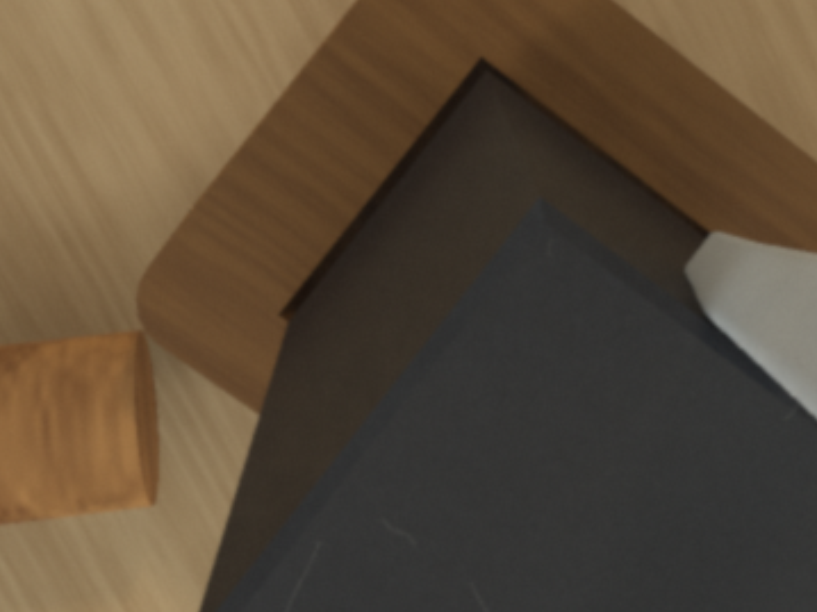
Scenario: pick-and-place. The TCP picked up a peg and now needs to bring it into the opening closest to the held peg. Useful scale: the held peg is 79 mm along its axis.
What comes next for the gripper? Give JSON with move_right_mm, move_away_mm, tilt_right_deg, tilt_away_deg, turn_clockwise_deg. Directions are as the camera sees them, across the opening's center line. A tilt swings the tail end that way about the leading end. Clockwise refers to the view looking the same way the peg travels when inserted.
{"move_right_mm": -0.3, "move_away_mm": -0.2, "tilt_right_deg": 0, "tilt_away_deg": 0, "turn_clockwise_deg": 0}
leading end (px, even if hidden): (512, 286)
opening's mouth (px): (508, 280)
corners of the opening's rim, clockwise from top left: (481, 56), (729, 246), (534, 498), (277, 314)
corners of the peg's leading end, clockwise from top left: (487, 81), (714, 255), (536, 485), (302, 318)
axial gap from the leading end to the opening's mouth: 2 mm
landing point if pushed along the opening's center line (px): (511, 281)
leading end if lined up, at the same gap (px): (509, 285)
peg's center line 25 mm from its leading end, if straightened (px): (527, 347)
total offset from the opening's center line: 0 mm
